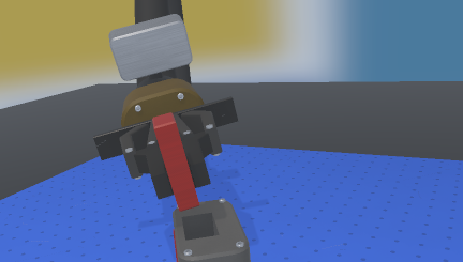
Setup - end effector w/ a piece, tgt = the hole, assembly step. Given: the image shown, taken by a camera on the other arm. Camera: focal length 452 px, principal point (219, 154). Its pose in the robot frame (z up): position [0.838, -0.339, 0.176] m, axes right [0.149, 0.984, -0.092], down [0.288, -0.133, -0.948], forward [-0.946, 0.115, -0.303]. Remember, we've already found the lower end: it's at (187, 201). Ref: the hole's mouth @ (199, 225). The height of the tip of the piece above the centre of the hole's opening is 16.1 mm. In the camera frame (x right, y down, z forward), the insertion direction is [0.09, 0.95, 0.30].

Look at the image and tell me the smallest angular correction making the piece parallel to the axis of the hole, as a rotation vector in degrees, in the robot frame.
[-9, -1, 0]
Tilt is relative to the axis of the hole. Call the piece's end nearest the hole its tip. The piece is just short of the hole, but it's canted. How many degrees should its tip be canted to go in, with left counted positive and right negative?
+8.7°
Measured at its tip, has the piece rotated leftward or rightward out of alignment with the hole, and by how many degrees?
Rightward, 8.7°
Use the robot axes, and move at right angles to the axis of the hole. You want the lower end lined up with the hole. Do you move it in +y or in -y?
+y
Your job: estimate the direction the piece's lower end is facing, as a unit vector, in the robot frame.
[-0.01, 0.15, -0.99]
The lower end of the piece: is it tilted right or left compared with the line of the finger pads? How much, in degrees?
0.0°
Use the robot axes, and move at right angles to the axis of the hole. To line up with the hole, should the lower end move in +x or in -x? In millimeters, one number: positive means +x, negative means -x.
-0.4
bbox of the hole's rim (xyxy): [181, 212, 219, 240]
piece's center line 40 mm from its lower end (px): (167, 134)
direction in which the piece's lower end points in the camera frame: [0.24, 0.91, 0.33]
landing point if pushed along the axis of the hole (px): (190, 227)
